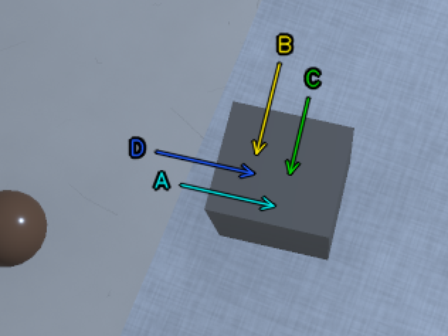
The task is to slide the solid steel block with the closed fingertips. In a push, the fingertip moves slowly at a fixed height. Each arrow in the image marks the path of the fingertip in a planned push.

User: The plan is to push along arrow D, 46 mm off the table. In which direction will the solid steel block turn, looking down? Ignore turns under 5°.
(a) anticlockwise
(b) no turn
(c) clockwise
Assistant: b
